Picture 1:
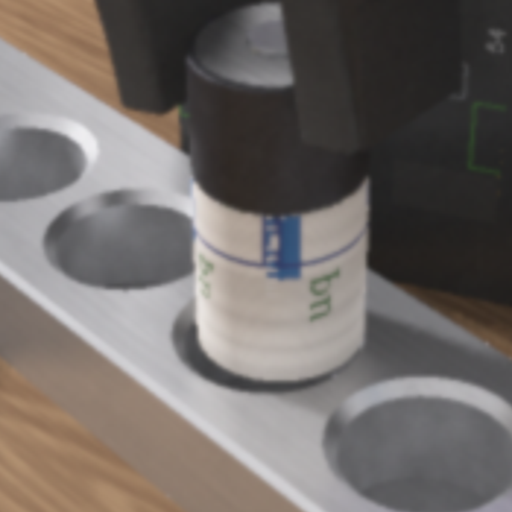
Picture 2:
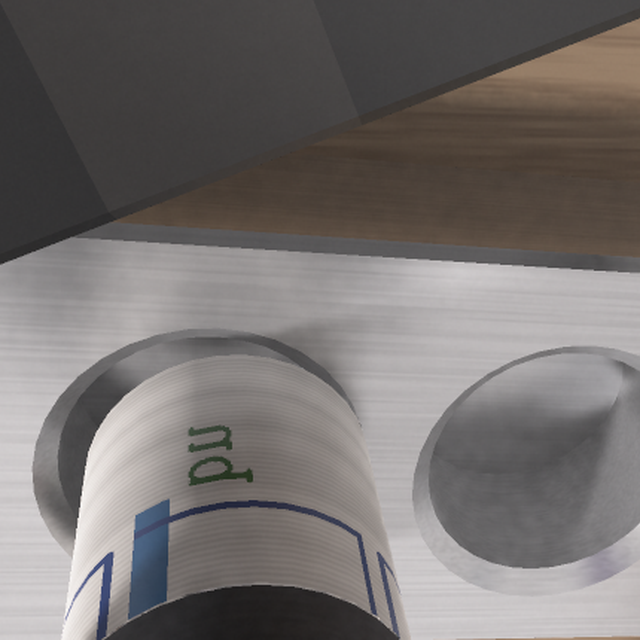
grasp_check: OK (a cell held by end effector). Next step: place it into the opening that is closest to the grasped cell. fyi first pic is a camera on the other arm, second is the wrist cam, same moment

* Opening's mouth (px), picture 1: (267, 332)
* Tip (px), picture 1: (280, 330)
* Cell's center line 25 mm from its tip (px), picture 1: (280, 196)
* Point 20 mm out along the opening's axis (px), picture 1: (266, 227)
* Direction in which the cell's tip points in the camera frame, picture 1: [0.05, 0.74, 0.67]
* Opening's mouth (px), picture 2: (203, 471)
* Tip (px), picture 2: (229, 473)
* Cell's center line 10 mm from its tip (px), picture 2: (233, 543)
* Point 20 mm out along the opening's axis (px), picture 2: (205, 623)
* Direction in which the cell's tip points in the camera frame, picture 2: [-0.20, -0.39, 0.90]
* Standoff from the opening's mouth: 1.3 mm
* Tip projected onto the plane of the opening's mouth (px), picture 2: (229, 465)
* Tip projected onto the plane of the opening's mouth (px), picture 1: (280, 337)

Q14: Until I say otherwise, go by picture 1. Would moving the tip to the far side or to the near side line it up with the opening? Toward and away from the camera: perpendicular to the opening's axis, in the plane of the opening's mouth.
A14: Far side

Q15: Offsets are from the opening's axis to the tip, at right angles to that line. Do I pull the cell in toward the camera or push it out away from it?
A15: Push it out away from the camera, 1.3 mm.

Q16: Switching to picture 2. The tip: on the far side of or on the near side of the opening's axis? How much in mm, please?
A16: 0.5 mm to the near side
